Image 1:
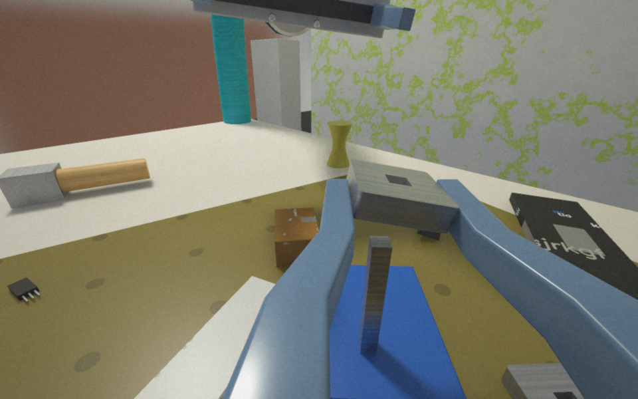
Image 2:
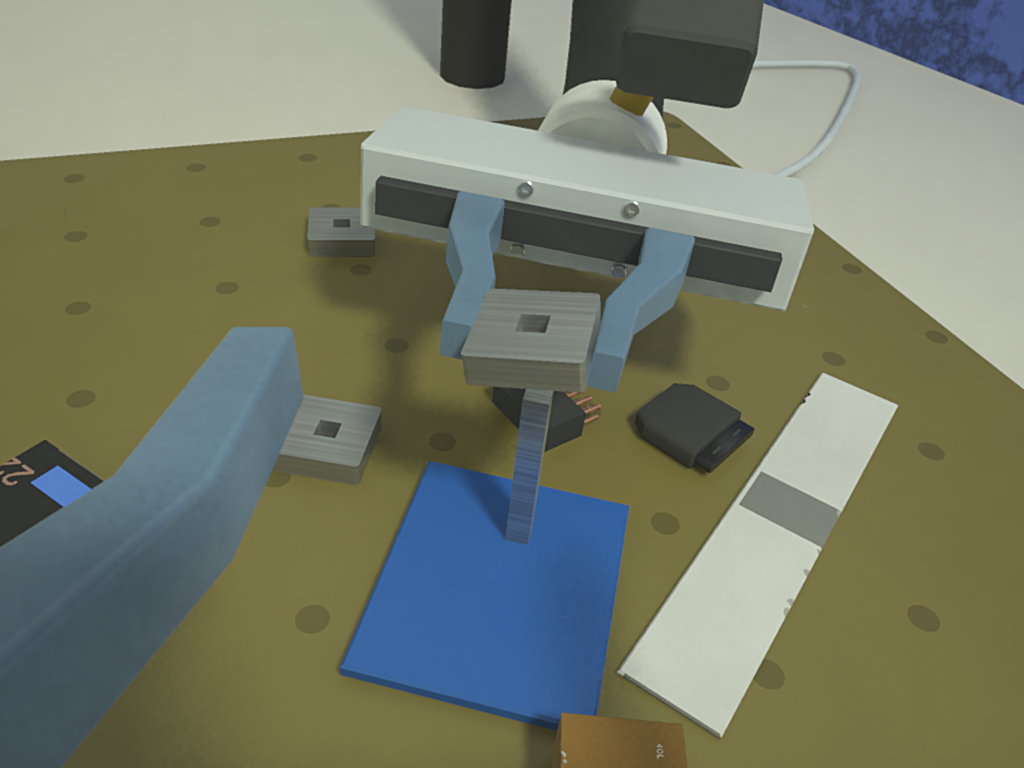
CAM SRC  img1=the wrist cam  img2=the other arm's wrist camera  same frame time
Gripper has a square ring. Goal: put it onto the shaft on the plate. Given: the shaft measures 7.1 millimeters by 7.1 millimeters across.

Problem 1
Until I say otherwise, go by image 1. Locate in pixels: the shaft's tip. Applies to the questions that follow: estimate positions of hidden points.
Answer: (380, 241)
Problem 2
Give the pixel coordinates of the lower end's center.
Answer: (390, 204)
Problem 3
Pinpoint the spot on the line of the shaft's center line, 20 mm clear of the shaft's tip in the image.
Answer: (387, 191)
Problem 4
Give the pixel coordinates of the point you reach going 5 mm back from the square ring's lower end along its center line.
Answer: (394, 191)
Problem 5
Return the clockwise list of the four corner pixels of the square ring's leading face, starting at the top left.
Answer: (345, 180), (419, 193), (449, 234), (351, 219)
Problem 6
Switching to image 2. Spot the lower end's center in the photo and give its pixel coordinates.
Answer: (535, 352)
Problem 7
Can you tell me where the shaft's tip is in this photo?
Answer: (538, 393)
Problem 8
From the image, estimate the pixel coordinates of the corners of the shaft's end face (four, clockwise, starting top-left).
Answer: (528, 382), (554, 388), (549, 404), (522, 399)
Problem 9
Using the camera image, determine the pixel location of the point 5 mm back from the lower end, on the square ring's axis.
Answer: (534, 336)
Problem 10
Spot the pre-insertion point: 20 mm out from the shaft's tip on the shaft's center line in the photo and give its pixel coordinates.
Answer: (547, 333)
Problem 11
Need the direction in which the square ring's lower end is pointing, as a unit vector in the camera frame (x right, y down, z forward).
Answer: [0.08, 0.78, 0.62]
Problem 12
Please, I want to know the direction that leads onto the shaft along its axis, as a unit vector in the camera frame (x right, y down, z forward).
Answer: [-0.08, 0.76, 0.64]
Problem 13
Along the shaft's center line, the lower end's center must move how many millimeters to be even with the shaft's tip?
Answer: 14.4 mm
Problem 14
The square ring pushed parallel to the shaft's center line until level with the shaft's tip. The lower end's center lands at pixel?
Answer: (529, 395)
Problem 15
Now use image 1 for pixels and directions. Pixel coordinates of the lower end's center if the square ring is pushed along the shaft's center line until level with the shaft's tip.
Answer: (385, 239)
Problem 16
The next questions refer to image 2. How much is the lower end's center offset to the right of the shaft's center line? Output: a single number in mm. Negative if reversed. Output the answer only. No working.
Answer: -2.3
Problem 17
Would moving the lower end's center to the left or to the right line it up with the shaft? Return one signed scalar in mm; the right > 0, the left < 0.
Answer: +2.3
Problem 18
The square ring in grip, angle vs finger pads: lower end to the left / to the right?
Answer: right
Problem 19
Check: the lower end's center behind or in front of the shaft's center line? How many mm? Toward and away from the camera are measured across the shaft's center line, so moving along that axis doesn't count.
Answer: in front, 1.3 mm
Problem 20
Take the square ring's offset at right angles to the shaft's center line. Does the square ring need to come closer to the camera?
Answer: No.
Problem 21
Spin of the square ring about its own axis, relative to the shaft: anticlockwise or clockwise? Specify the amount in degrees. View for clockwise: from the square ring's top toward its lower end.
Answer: anticlockwise, 1 degree
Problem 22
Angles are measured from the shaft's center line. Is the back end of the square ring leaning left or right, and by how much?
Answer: Left, 10°
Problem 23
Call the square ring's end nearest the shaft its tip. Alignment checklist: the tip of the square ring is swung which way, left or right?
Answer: right
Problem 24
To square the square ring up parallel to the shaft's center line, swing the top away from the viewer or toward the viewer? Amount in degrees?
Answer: toward, 1 degree
